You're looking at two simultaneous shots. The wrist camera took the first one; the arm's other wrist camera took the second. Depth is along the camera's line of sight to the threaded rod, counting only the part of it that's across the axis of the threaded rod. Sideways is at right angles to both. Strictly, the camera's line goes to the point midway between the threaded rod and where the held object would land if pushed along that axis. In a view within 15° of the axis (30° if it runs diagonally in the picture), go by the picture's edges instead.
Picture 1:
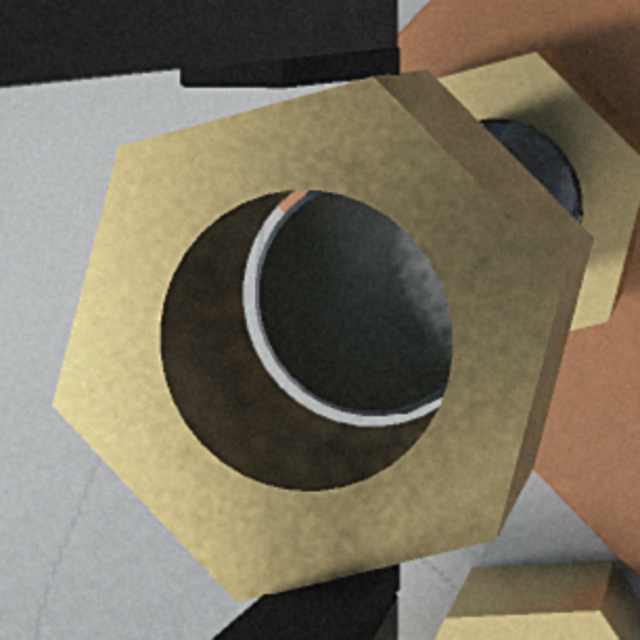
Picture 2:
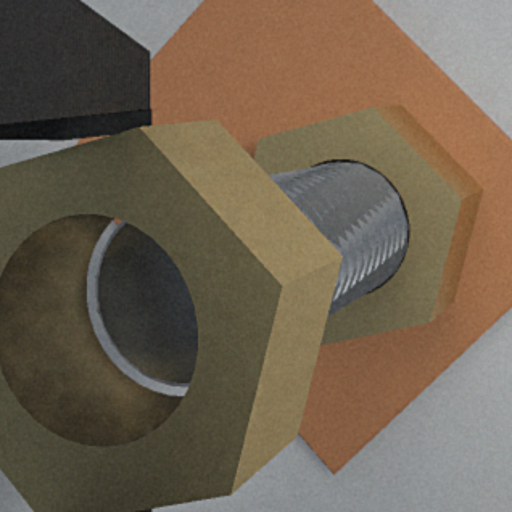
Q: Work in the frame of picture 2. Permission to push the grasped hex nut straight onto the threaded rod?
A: Yes. It's lined up and straight, so guide it straight on.
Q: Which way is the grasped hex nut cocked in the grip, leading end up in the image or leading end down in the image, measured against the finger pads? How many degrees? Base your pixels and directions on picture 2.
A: up, 0.5°
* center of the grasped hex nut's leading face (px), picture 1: [369, 296]
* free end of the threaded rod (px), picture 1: [369, 296]
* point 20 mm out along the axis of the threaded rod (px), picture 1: [307, 342]
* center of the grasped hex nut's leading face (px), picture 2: [175, 295]
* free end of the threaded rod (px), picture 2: [176, 293]
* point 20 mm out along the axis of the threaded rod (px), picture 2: [95, 326]
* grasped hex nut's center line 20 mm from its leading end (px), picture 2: [93, 329]
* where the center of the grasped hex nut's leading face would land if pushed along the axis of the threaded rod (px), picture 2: [176, 294]
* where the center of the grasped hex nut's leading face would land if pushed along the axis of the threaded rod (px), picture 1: [370, 295]
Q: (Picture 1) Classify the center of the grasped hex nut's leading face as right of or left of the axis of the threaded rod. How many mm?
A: 0.0 mm
